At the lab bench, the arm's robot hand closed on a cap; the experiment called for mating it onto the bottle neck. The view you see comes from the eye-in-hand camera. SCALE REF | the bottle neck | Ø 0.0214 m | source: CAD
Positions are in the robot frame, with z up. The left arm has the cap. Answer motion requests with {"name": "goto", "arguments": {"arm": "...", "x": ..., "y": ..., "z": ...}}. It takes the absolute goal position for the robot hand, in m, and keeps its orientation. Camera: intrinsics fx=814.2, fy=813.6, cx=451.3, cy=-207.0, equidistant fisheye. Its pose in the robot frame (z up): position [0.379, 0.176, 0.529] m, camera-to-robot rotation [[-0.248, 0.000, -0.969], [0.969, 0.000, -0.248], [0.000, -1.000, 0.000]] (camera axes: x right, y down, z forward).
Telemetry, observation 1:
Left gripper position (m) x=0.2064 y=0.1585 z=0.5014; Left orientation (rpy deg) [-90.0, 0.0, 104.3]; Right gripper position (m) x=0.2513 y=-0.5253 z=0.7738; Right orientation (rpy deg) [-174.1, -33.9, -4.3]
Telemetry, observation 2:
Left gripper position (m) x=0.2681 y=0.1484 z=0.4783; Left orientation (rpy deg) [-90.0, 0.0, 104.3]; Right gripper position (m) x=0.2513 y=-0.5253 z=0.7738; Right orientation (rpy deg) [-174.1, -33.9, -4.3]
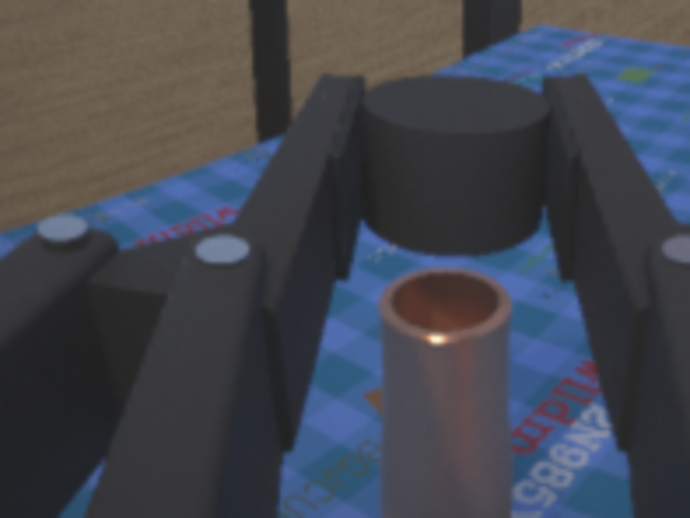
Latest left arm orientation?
[-90.0, 0.0, 104.3]

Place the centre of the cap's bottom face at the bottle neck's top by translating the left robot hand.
{"name": "goto", "arguments": {"arm": "left", "x": 0.2612, "y": 0.1456, "z": 0.4575}}

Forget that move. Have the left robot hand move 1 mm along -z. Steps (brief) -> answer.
Now at x=0.2681 y=0.1484 z=0.4783
Move by x=0.0000 y=0.0000 z=-0.0010
x: 0.2681 + 0.0000 = 0.2681
y: 0.1484 + 0.0000 = 0.1484
z: 0.4783 - 0.0010 = 0.4773
=> {"name": "goto", "arguments": {"arm": "left", "x": 0.2681, "y": 0.1484, "z": 0.4773}}
